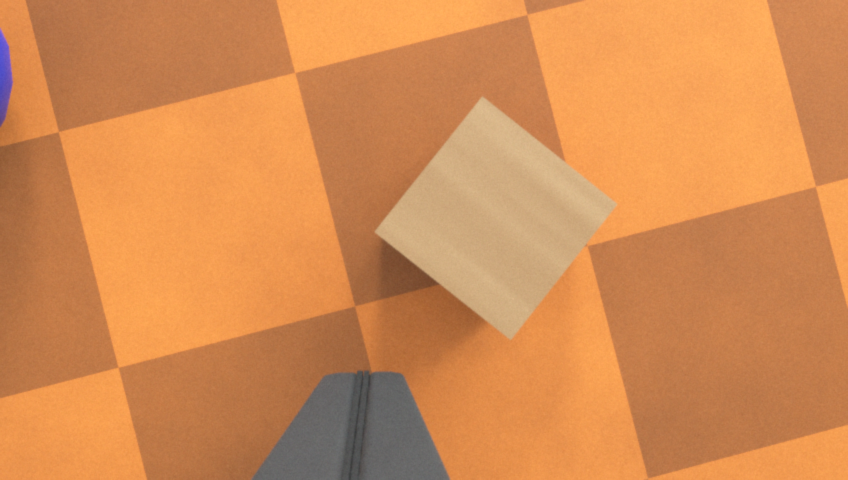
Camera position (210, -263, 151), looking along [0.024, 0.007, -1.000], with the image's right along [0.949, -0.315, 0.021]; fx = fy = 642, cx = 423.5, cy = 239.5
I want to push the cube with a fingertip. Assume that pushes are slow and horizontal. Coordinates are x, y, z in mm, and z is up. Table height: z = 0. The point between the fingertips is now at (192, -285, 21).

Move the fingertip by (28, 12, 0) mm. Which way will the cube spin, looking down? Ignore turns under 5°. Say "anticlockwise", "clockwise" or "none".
anticlockwise

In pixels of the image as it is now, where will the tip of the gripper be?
(477, 277)

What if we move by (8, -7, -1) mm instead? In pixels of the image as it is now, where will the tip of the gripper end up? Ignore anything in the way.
(413, 399)
